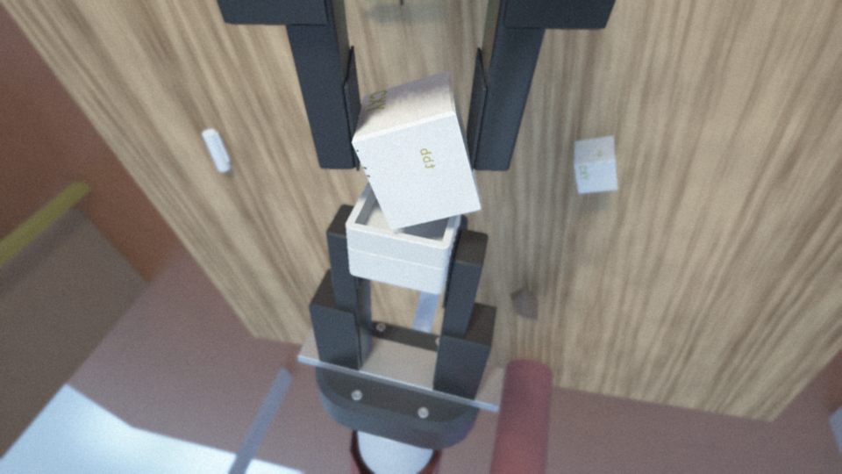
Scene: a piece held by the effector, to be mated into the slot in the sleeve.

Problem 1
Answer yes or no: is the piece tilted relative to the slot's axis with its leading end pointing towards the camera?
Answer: yes
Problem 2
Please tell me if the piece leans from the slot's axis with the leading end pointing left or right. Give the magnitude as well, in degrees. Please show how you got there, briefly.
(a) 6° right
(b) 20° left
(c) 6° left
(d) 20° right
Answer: Leading end at (434, 194)
30 mm back along its center line: (406, 111)
If it were straight, that would be at (443, 111)
The difference has a component of 36.8 px left
At about 3.56 px/mm, that's 36.8 / 3.56 = 10.3 mm
Its rear end leans asin(10.3 / 30) = 20° that way, so its leading end points right
Final answer: d
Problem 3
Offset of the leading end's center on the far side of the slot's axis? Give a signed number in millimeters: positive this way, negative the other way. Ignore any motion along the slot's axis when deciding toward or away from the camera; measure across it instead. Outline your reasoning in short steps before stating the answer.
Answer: Leading end at (434, 194), slot at (409, 203)
Gap along the axis ≈ 6.5 mm
Pushed straight in, it lands at (433, 209)
Its miss has a component of 3.8 px towards the camera
Scale that way ≈ 1.96 px/mm
Offset = 3.8 / 1.96 = 1.9 mm
Final answer: -1.9
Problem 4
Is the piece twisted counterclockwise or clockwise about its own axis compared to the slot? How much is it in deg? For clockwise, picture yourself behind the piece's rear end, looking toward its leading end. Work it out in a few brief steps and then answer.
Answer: Across its leading end, its midline runs from (396, 203) to (474, 184)
Matched to the slot, that would run from (397, 197) to (474, 190)
So it's rolled about 14° counterclockwise
Final answer: 14° counterclockwise
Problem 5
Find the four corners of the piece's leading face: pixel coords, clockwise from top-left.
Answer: (397, 181), (470, 162), (478, 210), (394, 229)
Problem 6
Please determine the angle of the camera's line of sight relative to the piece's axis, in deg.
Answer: 55
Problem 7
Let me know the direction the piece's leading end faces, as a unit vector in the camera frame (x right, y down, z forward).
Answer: [0.29, 0.72, 0.63]
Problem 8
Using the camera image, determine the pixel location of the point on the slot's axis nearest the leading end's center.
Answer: (409, 188)
